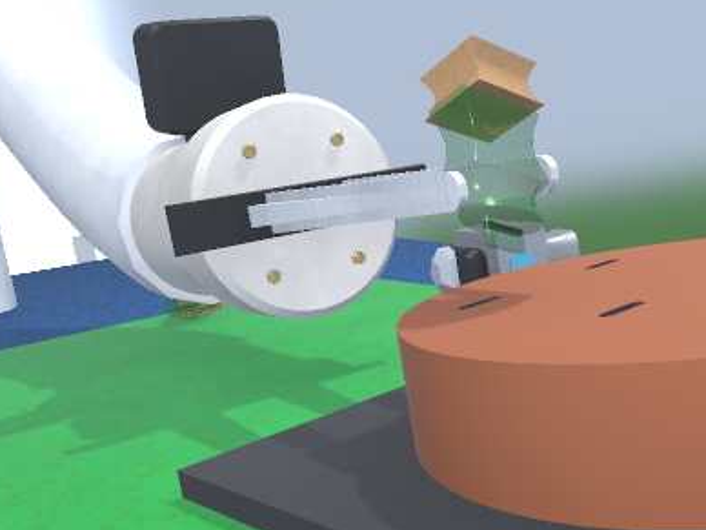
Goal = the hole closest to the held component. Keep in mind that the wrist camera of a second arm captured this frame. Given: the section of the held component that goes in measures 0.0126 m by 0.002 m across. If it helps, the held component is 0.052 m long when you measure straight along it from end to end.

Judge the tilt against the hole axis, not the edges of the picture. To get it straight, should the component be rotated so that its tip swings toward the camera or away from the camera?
Away from the camera
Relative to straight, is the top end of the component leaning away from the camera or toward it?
It leans 30 degrees away from the camera.
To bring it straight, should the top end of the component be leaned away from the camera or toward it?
Lean it 30 degrees toward the camera.
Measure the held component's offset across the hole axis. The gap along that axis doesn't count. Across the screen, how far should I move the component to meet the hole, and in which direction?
8.5 mm to the left
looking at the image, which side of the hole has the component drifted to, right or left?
right
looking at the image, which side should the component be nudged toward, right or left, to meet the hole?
left
